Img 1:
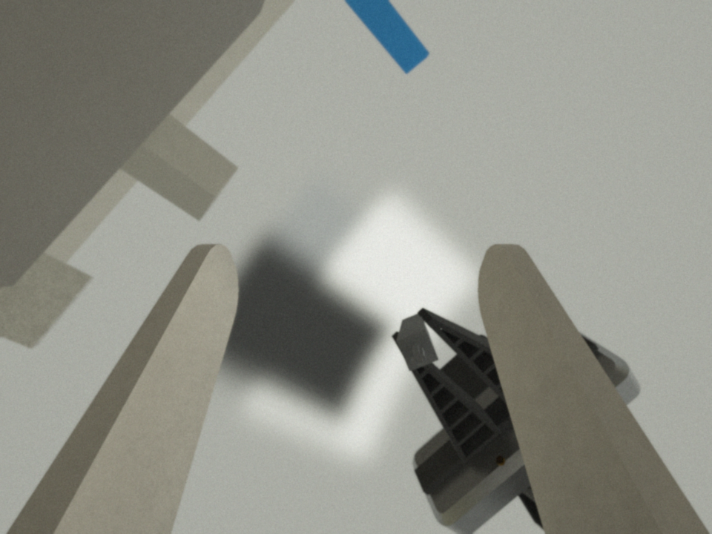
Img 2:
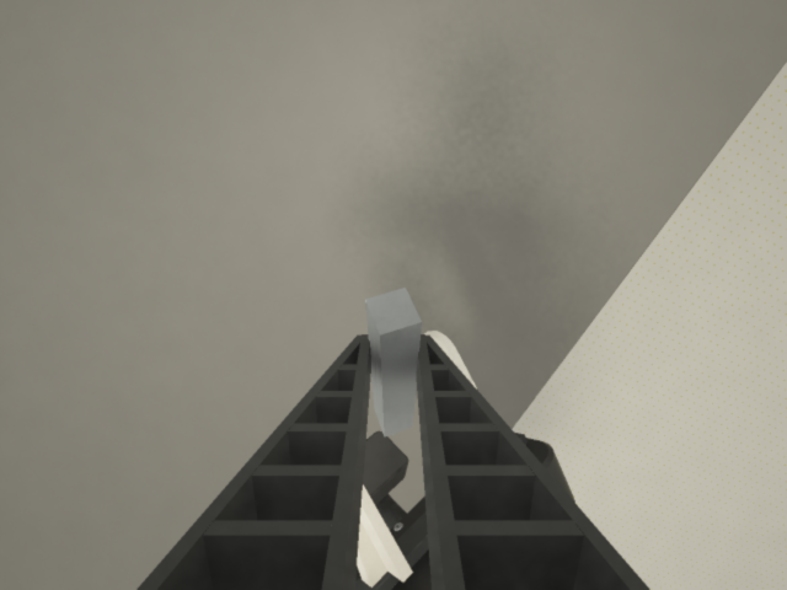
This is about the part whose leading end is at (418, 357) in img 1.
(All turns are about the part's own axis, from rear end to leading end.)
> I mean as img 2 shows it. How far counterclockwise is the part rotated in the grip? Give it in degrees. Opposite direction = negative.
20

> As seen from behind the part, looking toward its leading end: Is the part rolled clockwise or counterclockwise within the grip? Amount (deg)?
counterclockwise, 20 deg
